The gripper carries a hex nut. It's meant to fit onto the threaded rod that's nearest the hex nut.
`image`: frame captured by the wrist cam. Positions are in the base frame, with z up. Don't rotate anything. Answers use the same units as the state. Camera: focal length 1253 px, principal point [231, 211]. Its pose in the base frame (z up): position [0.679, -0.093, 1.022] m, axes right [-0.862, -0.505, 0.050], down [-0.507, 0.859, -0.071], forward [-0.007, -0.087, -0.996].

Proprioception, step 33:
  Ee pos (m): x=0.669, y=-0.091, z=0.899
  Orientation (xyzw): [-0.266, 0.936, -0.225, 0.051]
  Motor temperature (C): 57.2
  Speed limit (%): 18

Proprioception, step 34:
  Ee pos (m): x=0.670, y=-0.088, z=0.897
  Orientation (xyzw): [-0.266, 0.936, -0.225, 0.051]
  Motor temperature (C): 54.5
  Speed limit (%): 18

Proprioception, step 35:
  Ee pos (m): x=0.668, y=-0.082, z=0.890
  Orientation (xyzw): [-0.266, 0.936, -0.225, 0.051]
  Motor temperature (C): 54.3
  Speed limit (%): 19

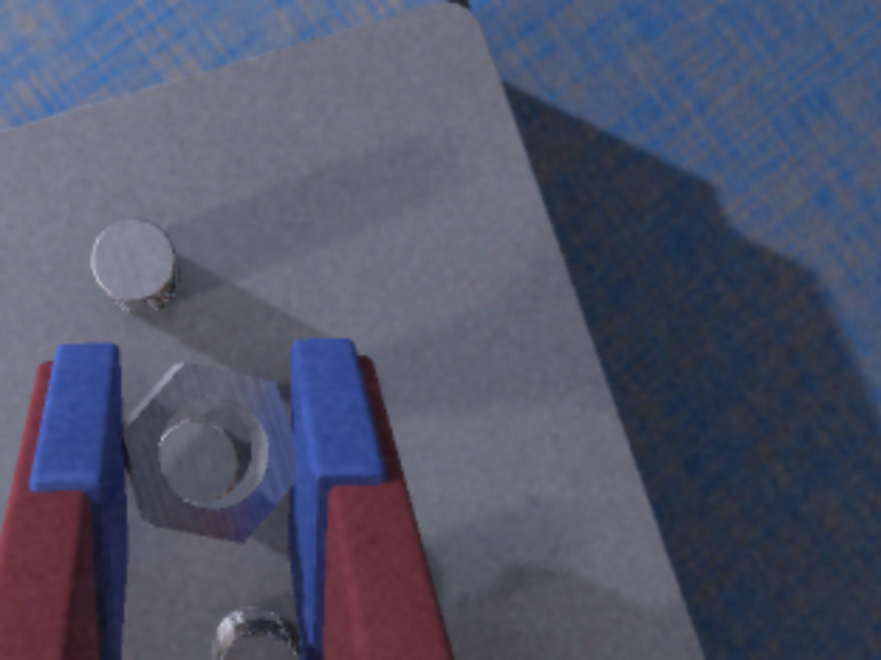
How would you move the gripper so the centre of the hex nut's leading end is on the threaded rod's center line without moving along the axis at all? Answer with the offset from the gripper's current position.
x=0.000, y=0.002, z=0.000
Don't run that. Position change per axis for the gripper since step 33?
x=-0.001, y=0.009, z=-0.009
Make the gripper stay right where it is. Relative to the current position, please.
x=0.000, y=0.000, z=0.000
